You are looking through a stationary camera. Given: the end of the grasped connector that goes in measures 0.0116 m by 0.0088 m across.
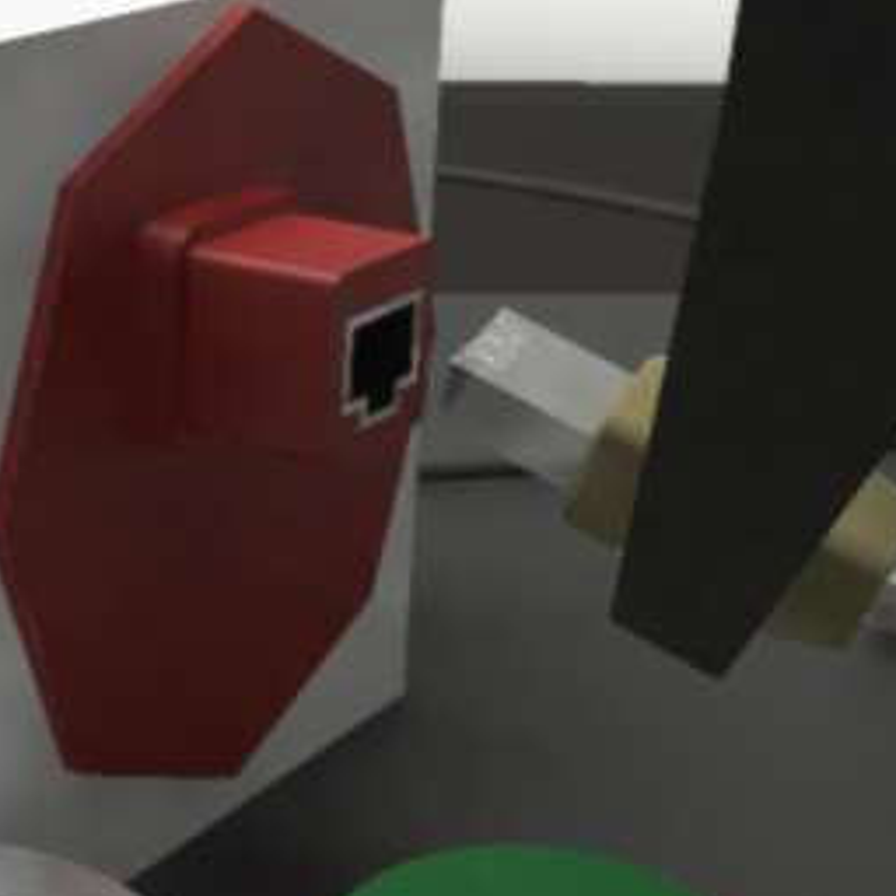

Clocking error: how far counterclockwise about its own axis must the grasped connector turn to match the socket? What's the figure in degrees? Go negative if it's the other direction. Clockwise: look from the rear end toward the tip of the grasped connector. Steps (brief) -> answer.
Across its tip, its midline runs from (454, 398) to (481, 324)
Matched to the socket, that would run from (450, 402) to (484, 320)
So it's rolled about 11° counterclockwise
Answer: -11

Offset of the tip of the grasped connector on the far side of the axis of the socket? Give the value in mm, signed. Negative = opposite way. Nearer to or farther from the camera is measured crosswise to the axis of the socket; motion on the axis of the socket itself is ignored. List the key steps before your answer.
Tip at (467, 361), socket at (382, 351)
Gap along the axis ≈ 9.4 mm
Pushed straight in, it lands at (379, 344)
Its miss has a component of 4.0 px towards the camera
Scale that way ≈ 4.84 px/mm
Offset = 4.0 / 4.84 = 0.8 mm
Answer: -0.8

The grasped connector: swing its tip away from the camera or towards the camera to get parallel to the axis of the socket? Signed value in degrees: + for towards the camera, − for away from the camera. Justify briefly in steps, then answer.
If it were straight, the grasped connector would be seen about 64° from end-on
It's seen about 78° from end-on
Its rear end leans 78 - 64 = 14° away from the camera, so its tip points towards the camera
Answer: -14

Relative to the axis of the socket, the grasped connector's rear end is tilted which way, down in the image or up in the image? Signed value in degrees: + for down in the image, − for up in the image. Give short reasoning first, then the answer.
Tip at (467, 361)
30 mm back along its center line: (751, 513)
If it were straight, that would be at (768, 422)
The difference has a component of 93.2 px down in the image
At about 11.32 px/mm, that's 93.2 / 11.32 = 8.2 mm
Its rear end leans asin(8.2 / 30) = 16° that way, so its tip points up in the image
Answer: 16
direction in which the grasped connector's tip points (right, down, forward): [-0.85, -0.50, 0.19]
